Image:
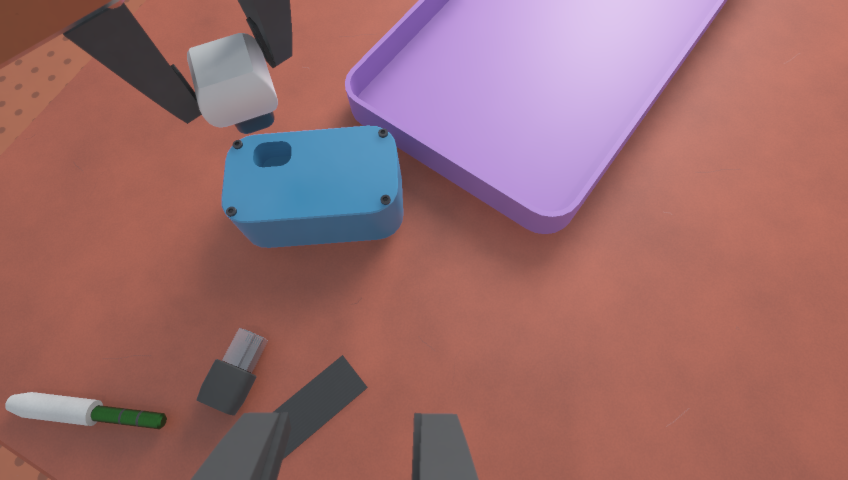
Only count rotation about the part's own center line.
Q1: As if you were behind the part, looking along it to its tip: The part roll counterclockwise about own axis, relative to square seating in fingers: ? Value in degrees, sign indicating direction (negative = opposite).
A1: -19

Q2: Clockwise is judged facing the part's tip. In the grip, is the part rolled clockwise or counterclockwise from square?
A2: Counterclockwise

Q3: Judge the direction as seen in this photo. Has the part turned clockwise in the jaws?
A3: Yes

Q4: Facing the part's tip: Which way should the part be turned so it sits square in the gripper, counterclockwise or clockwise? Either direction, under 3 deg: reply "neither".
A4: Clockwise
